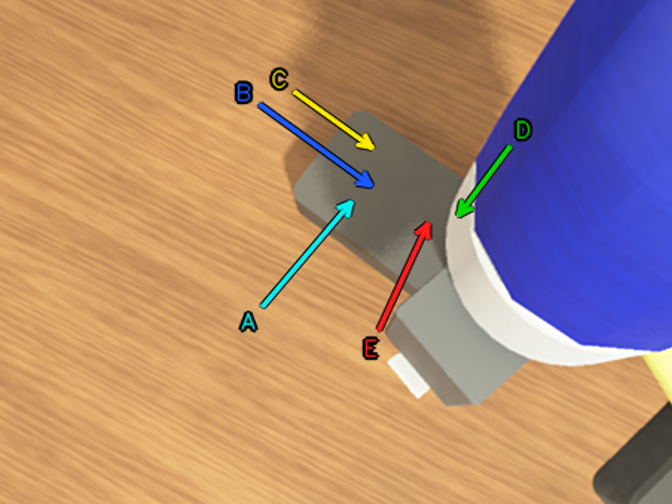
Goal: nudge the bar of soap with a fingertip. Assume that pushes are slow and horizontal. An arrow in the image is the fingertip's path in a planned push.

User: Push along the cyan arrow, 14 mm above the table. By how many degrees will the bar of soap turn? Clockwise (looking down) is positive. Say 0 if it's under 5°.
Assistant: 19
